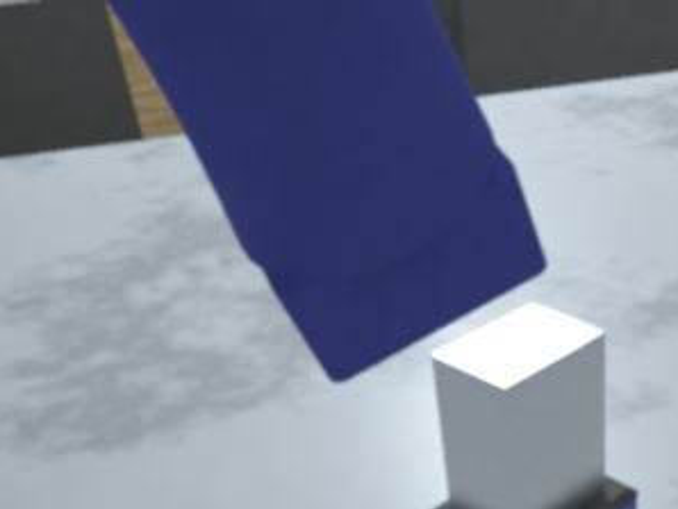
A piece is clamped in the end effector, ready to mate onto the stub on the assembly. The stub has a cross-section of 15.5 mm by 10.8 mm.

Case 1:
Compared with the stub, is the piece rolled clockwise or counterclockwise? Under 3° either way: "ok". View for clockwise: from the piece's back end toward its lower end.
clockwise
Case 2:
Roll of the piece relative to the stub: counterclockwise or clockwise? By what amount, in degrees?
clockwise, 23.8°
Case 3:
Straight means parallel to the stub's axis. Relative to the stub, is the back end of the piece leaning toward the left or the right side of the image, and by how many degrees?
Toward the left side, 14.6 degrees
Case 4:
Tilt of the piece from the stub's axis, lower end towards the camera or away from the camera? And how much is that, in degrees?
away, 15.5°
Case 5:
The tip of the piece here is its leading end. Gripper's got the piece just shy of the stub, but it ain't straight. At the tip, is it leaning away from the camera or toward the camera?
Away
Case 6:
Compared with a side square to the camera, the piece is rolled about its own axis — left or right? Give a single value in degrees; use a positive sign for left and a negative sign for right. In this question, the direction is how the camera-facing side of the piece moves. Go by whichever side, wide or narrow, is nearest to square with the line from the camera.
-4.8
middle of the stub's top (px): x=519, y=342
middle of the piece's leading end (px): x=410, y=276
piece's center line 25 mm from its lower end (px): x=297, y=46
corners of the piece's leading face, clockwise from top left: x=279, y=283, x=476, y=177, x=553, y=270, x=334, y=390
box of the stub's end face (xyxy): [431, 303, 604, 387]
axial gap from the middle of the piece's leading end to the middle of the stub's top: 7.8 mm
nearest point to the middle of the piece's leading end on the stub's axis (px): x=515, y=273
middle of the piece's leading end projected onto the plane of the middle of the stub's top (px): x=418, y=346
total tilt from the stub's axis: 21.2°
